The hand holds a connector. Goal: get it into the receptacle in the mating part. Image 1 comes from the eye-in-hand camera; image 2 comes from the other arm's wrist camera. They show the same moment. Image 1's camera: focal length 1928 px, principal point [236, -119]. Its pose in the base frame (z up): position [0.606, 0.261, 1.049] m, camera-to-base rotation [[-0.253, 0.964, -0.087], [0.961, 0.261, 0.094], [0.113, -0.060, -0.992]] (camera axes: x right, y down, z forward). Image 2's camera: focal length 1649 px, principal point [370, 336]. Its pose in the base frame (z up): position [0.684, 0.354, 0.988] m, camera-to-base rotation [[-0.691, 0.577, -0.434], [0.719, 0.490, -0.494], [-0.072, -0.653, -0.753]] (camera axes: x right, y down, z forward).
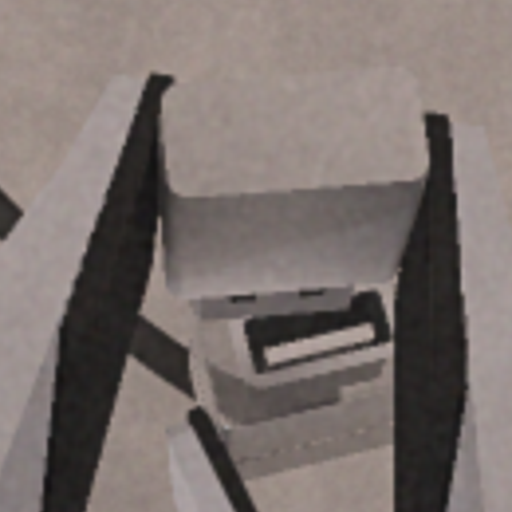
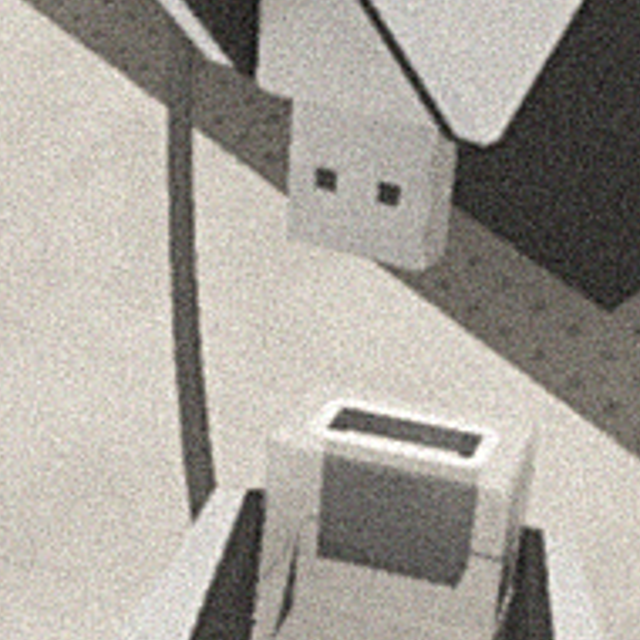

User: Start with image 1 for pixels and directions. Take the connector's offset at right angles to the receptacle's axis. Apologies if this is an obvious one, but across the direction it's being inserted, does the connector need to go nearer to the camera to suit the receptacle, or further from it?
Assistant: further

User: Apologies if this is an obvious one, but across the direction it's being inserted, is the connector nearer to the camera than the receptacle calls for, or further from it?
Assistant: nearer

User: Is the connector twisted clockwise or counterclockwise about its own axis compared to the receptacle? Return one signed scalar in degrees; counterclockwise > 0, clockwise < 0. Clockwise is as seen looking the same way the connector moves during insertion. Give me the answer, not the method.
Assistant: -9

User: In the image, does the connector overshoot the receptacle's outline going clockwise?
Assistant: Yes.

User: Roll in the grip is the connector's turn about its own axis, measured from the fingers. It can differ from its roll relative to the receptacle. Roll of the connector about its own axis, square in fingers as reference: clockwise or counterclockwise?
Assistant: Counterclockwise
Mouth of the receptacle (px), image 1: [317, 331]
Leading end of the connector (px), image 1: [271, 288]
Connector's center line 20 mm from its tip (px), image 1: [283, 205]
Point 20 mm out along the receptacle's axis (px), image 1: [333, 258]
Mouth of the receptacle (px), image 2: [405, 432]
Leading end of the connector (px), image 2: [364, 247]
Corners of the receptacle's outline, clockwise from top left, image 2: [341, 405], [485, 434], [471, 461], [323, 430]
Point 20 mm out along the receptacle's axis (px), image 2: [427, 201]
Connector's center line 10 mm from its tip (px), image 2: [374, 125]
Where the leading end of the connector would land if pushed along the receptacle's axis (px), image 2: [350, 419]
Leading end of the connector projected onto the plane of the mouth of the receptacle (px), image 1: [264, 341]
